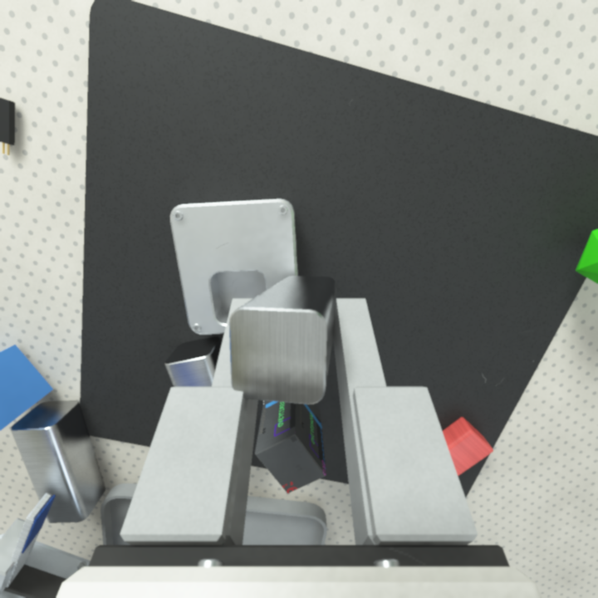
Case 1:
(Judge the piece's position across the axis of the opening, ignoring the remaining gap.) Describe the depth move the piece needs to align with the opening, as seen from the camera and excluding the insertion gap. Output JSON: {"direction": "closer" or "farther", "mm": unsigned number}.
{"direction": "farther", "mm": 10.1}
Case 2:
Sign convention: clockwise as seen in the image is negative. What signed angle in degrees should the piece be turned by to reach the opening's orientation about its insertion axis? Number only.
3
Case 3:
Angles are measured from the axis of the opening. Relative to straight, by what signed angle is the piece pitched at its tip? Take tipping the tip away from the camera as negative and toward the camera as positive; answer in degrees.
-5°
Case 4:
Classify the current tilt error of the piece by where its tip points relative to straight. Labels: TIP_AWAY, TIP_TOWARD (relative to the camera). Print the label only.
TIP_AWAY
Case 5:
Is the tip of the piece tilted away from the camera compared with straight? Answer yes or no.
yes
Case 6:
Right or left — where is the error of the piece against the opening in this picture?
Right
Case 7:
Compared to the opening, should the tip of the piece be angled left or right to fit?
Left.
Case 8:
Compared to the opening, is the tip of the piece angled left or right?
Right.
